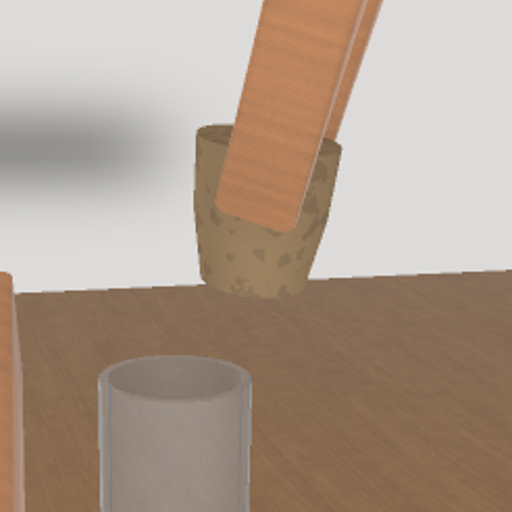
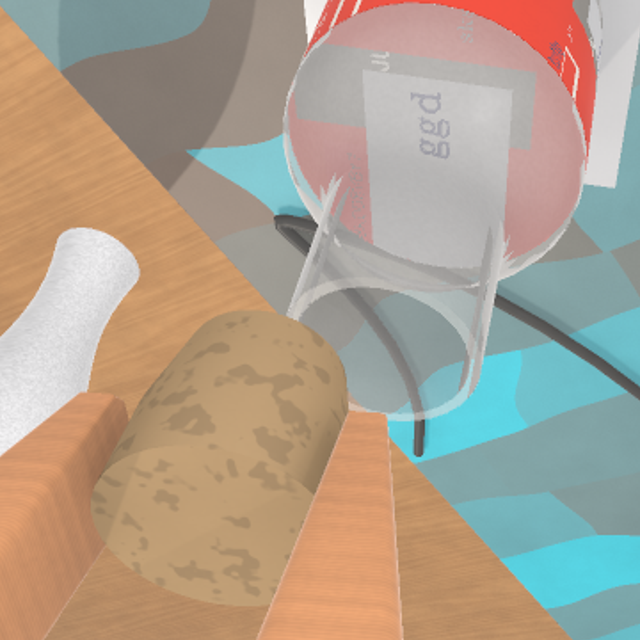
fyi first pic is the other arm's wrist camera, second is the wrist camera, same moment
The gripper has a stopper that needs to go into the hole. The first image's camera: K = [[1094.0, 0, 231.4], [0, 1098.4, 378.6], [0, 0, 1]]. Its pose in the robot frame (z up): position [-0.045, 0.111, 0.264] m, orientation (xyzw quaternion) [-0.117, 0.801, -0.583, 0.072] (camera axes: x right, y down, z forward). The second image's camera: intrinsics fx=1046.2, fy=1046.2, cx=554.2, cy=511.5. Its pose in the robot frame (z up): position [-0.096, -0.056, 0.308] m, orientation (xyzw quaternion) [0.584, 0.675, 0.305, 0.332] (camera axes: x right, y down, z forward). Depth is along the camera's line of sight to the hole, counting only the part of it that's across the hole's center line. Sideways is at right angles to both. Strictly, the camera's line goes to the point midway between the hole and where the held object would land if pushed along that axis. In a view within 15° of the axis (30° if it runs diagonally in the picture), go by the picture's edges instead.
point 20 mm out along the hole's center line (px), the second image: [355, 456]
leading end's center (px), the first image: [252, 280]

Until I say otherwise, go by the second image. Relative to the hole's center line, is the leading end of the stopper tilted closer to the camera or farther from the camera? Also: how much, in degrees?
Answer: farther, 7°

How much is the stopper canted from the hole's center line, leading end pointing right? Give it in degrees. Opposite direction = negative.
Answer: -2

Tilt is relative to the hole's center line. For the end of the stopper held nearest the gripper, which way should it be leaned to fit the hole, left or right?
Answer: left
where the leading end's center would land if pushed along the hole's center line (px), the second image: [299, 283]
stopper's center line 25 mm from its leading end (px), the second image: [222, 515]

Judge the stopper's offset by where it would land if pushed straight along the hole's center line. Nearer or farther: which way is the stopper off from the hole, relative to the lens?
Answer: Nearer

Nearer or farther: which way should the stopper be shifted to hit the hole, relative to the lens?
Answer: Farther
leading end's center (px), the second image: [267, 373]
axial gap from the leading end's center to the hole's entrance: 17.7 mm
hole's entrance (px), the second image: [382, 354]
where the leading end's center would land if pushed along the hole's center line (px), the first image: [250, 366]
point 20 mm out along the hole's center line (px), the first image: [175, 275]

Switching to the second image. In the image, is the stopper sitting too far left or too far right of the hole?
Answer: Left

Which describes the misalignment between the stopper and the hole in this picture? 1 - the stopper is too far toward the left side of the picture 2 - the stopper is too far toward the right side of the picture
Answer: 1
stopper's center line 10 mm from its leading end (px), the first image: [258, 230]
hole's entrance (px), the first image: [175, 377]

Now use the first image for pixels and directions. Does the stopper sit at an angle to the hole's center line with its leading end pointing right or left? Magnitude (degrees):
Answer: left, 5°

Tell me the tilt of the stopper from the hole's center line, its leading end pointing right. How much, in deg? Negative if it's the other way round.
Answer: -5

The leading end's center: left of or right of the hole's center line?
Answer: right
